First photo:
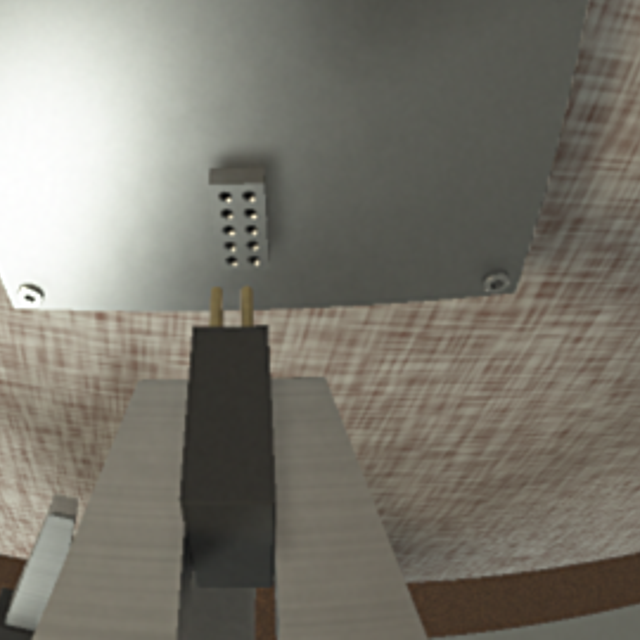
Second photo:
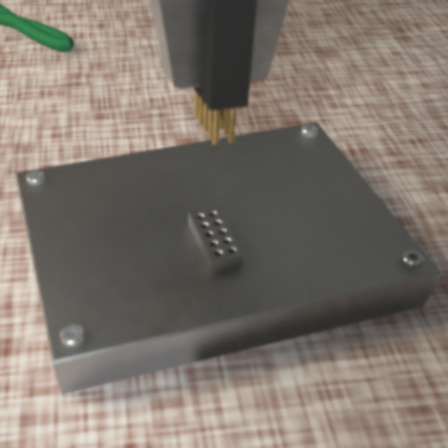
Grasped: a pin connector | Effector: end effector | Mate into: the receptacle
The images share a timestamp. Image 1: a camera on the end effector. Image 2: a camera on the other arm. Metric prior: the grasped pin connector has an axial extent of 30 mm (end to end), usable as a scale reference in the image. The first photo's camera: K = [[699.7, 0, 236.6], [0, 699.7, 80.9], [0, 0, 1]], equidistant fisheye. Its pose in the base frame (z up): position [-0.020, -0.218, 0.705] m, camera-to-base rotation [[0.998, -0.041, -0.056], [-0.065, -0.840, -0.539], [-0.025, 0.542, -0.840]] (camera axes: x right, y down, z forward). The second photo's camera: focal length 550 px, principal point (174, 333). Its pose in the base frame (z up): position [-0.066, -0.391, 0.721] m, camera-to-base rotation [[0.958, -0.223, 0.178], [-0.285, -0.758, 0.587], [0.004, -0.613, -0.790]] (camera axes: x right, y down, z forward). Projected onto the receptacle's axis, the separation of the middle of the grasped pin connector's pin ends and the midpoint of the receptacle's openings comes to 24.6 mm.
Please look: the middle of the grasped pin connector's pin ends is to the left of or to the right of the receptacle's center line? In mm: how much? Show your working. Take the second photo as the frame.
Tip at (213, 128), receptacle at (215, 232)
Gap along the axis ≈ 24.6 mm
Pushed straight in, it lands at (207, 215)
Its miss has a component of 9.1 px left
Scale that way ≈ 3.96 px/mm
Offset = 9.1 / 3.96 = 2.3 mm
Answer: Left, 2.3 mm
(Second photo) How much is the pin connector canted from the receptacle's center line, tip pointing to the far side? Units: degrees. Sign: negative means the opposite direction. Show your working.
If it were straight, the pin connector would be seen about 58° from end-on
It's seen about 66° from end-on
Its back end leans 66 - 58 = 8° to the far side, so its tip points to the near side
Answer: -8
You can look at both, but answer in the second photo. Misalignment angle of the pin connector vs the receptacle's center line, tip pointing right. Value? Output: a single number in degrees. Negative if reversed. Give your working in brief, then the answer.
Tip at (213, 128)
20 mm back along its center line: (217, 29)
If it were straight, that would be at (219, 34)
The difference has a component of 2.4 px left
At about 5.16 px/mm, that's 2.4 / 5.16 = 0.5 mm
Its back end leans asin(0.5 / 20) = 1° that way, so its tip points right
Answer: +1
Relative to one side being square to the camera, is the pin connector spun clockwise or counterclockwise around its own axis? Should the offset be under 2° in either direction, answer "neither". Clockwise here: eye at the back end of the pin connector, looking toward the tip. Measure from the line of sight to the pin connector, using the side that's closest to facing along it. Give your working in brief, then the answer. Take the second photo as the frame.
Across its tip, its midline runs from (202, 130) to (223, 127)
Square to the camera, that would run from (202, 128) to (224, 129)
So it's rolled about 19° counterclockwise
Answer: Counterclockwise
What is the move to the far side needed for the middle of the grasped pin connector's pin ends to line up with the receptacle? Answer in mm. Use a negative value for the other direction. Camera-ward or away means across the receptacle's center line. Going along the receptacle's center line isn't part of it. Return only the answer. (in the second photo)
-6.3
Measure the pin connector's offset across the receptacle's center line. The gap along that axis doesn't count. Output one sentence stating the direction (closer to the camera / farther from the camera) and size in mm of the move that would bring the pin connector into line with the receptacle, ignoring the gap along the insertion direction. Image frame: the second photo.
Move it 6.3 mm closer to the camera.
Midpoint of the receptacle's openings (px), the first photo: (240, 230)
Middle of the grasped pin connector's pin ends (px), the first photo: (233, 332)
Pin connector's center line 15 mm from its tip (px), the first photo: (232, 429)
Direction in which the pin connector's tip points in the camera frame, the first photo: [0.00, -0.42, 0.91]
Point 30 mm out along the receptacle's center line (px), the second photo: (224, 122)
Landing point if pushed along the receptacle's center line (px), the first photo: (238, 198)
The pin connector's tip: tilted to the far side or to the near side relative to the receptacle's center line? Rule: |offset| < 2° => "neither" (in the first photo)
Far side
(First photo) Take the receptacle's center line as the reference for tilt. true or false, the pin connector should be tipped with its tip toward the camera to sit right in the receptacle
true
